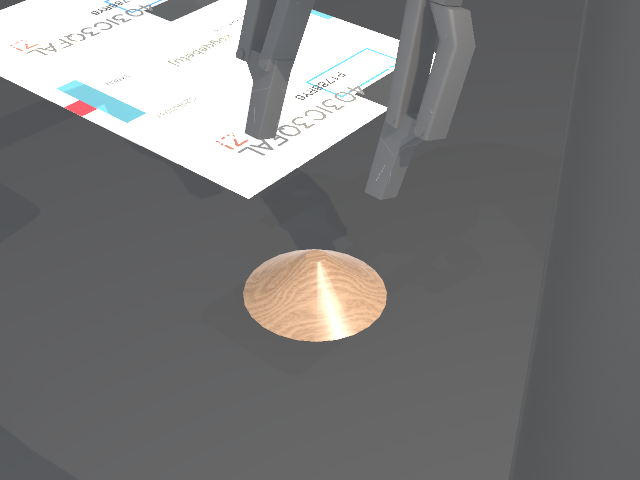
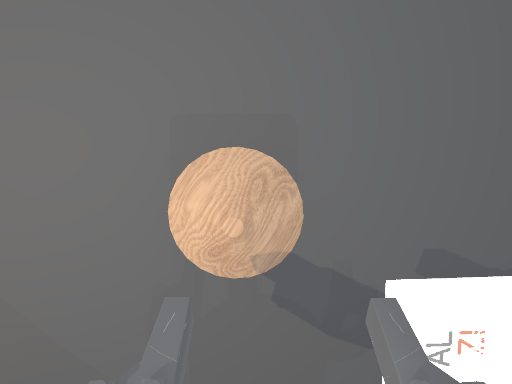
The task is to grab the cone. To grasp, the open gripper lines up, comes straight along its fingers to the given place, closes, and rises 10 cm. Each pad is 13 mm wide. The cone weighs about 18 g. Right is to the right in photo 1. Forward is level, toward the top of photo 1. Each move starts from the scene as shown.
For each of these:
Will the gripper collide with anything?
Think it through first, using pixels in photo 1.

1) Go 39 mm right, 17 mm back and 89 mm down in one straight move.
Path of the gripper's tip: [317, 163] to [391, 331]
Height above the table: 53 mm to -35 mm
After 58 mm, a finger hits the table at [308, 229].
Answer: Yes

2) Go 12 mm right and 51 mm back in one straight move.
Path of the gripper's tip: [317, 163] to [346, 229]
Height above the table: 53 mm to 53 mm
Nothing is in the way.
Answer: No

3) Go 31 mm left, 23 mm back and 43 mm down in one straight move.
Path of the gripper's tip: [317, 163] to [251, 266]
Height above the table: 53 mm to 11 mm
After 43 mm, a finger hits the cone at [328, 267].
Answer: Yes
